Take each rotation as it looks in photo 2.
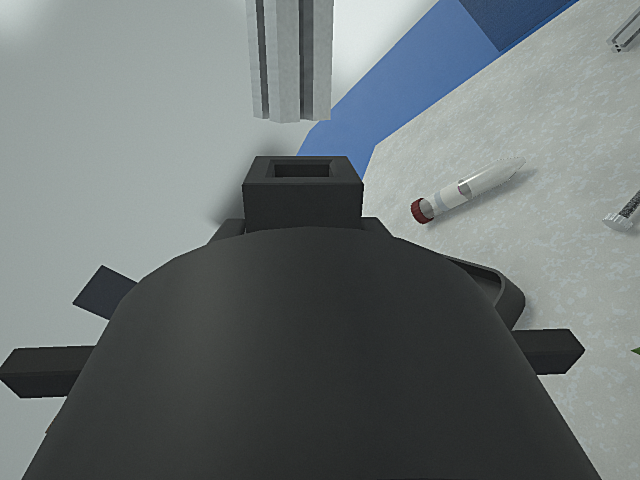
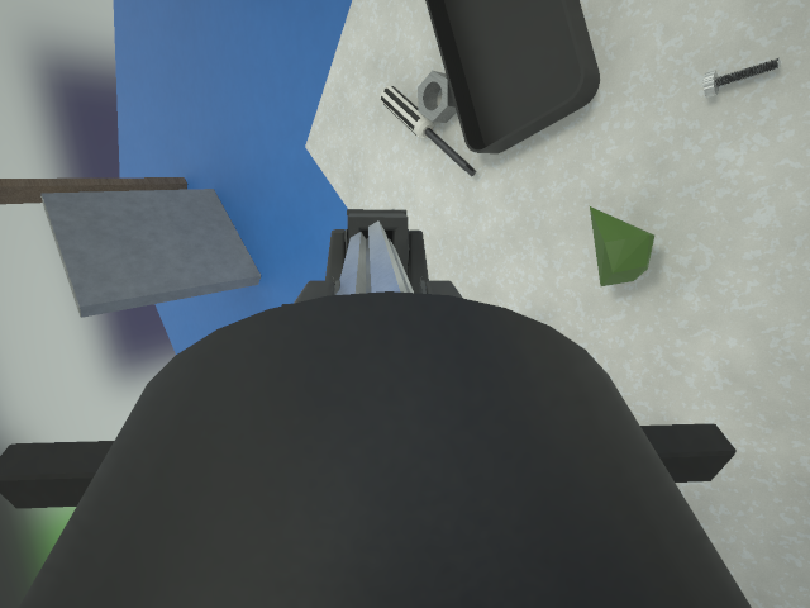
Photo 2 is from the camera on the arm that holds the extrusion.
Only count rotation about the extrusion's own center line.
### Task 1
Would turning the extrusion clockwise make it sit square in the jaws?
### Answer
yes
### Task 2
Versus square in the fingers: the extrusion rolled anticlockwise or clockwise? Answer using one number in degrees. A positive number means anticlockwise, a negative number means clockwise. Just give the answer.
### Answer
31.3
